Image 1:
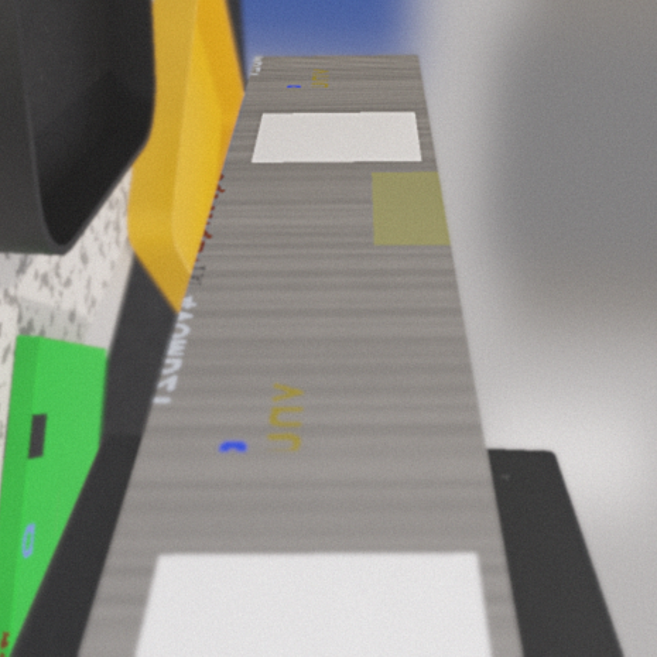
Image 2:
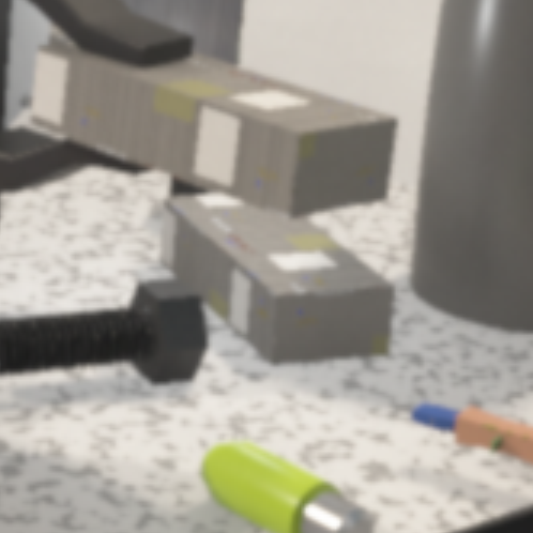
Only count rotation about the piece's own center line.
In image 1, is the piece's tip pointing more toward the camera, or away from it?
Away

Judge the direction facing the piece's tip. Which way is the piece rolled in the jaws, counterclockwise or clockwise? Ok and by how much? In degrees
Clockwise, 3.2 degrees

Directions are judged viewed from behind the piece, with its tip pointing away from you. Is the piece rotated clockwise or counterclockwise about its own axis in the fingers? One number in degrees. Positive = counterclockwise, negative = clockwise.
3.2

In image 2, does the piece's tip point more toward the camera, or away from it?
Toward

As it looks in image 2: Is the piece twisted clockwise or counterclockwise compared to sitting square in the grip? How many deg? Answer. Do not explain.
Clockwise, 3.2 degrees
